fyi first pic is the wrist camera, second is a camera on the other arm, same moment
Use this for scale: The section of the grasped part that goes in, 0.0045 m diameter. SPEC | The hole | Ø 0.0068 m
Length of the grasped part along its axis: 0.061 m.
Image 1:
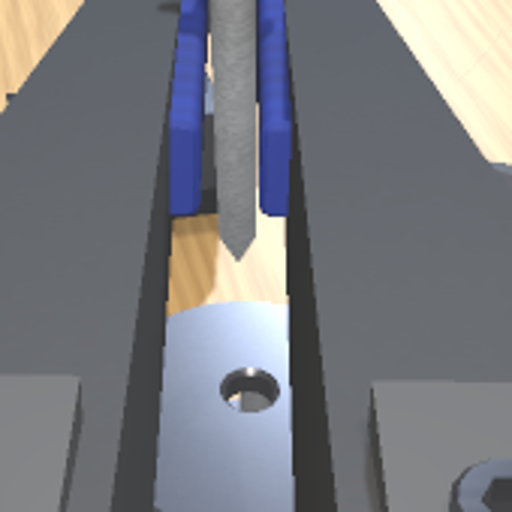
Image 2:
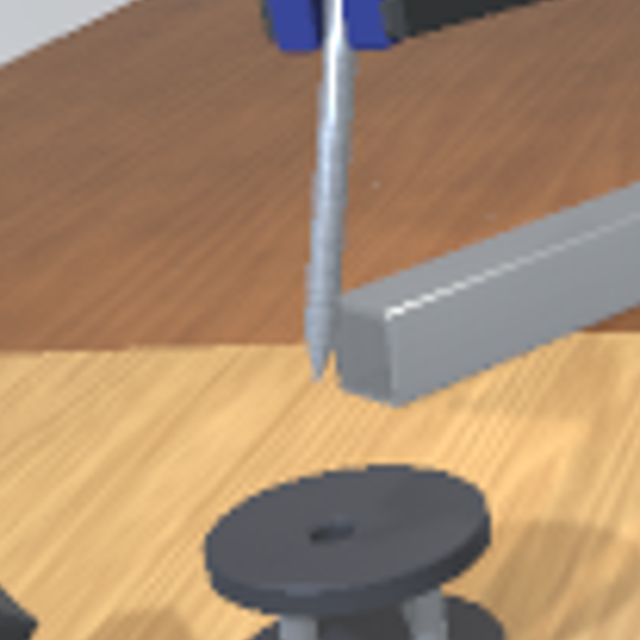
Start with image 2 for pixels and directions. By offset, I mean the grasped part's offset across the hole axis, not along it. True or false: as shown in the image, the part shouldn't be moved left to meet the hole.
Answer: False
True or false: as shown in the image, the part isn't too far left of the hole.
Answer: True
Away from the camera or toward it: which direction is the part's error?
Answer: Toward the camera.
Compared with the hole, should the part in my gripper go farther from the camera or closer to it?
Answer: It should go farther from the camera.
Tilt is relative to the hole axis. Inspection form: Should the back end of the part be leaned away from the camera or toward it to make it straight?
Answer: The back end should be leaned 15° toward the camera.
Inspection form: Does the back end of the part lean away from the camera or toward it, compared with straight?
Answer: The back end leans 15° away from the camera.
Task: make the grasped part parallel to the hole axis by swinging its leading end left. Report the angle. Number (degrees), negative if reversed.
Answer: -13
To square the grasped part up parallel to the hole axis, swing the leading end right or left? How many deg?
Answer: Right, 13°
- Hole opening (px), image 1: (249, 389)
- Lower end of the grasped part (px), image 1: (238, 259)
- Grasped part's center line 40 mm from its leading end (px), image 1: (234, 67)
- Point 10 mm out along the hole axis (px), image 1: (252, 335)
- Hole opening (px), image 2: (331, 530)
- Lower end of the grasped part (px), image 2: (317, 382)
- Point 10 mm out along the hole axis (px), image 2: (321, 464)
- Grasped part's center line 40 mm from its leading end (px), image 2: (338, 84)
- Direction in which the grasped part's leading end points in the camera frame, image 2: [-0.07, 1.00, 0.04]
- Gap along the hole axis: 23 mm
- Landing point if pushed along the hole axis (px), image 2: (341, 534)
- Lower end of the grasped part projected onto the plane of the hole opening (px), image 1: (234, 385)
